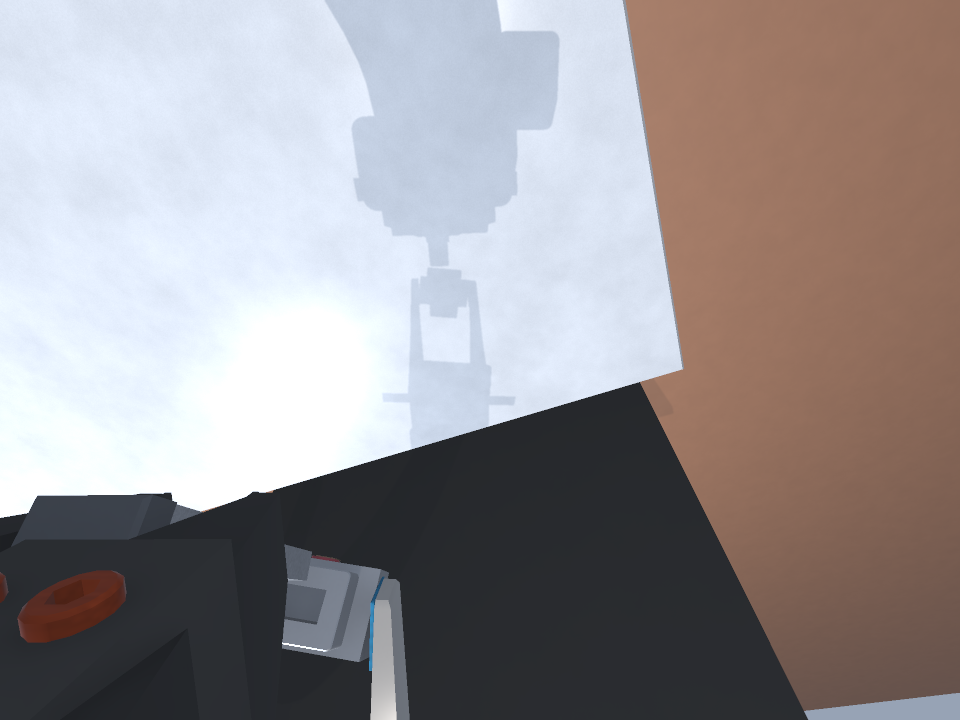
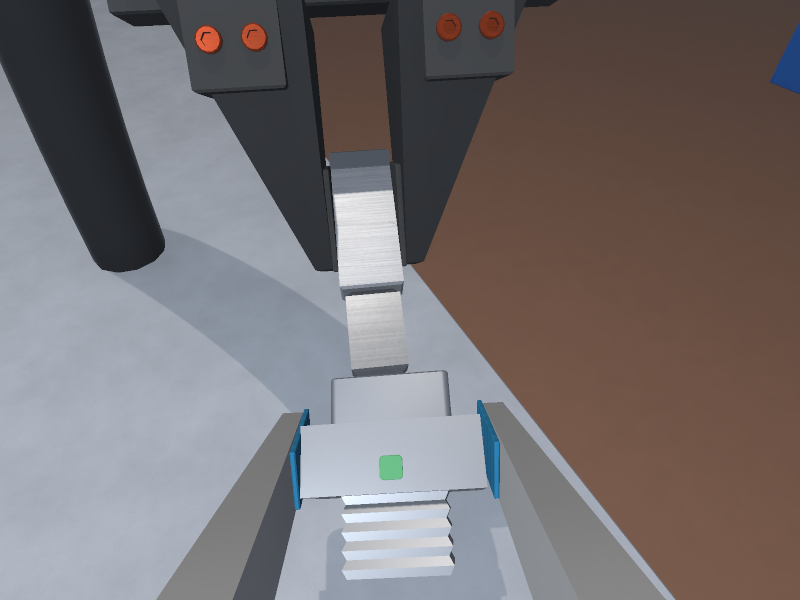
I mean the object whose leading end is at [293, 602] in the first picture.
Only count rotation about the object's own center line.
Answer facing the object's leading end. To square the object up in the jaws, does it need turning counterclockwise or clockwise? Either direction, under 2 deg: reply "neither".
Counterclockwise
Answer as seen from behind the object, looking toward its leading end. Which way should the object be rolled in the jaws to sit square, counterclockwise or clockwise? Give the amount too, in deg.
6.1 deg clockwise
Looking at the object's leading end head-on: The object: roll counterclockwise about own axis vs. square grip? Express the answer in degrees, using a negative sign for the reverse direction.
-6.1
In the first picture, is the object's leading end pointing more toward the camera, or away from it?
Toward
